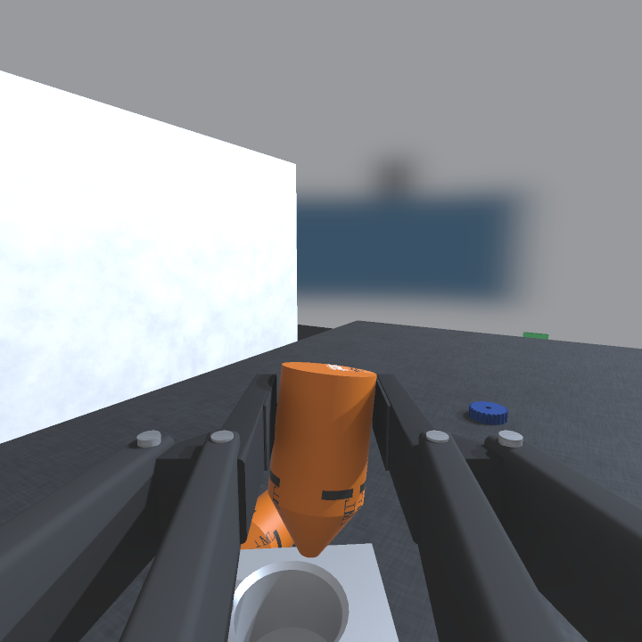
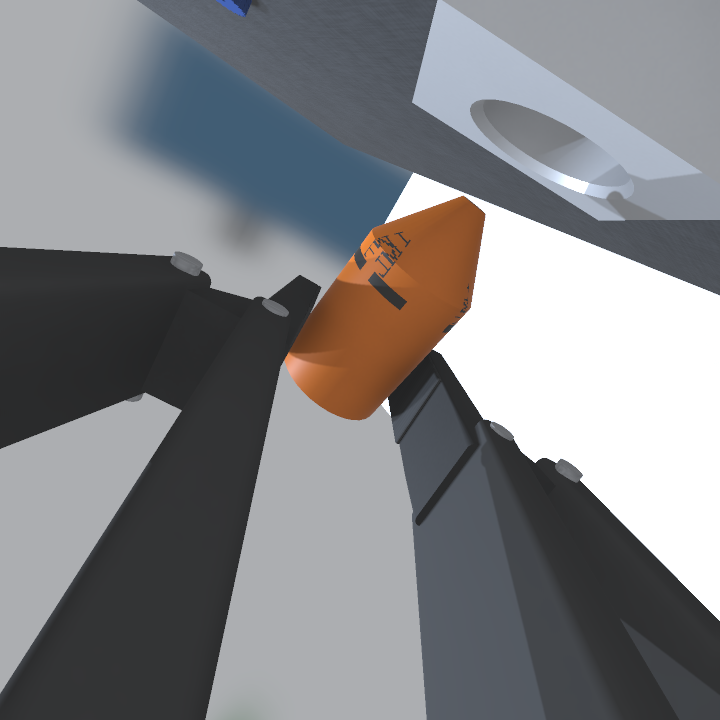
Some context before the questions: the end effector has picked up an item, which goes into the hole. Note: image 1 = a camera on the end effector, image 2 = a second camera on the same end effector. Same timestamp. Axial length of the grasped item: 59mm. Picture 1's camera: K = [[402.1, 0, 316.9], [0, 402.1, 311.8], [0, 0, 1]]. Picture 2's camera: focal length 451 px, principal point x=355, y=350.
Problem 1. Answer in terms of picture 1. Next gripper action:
Swing the item's back end 7° left and 10° toward the camera, pivoting on its leading end. Move the item 7 mm left and 4 mm toward the camera. Then guide it straight in.
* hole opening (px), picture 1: x=288, y=606
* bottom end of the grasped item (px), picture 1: x=309, y=551
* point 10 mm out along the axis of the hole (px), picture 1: x=288, y=579
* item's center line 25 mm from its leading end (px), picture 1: x=317, y=474
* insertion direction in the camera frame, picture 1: [0.00, 0.99, 0.16]
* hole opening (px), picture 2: x=547, y=152
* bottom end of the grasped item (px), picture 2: x=474, y=204
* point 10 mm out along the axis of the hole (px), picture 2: x=519, y=195
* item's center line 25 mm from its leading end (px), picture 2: x=406, y=286
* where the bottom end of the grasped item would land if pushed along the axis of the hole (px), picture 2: x=515, y=139
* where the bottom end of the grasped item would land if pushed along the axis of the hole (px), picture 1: x=309, y=595
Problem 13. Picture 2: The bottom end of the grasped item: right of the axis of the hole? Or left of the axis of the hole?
left
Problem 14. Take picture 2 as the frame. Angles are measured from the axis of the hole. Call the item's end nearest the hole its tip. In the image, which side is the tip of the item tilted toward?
Right
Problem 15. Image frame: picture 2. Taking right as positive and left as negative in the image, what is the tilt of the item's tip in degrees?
9°
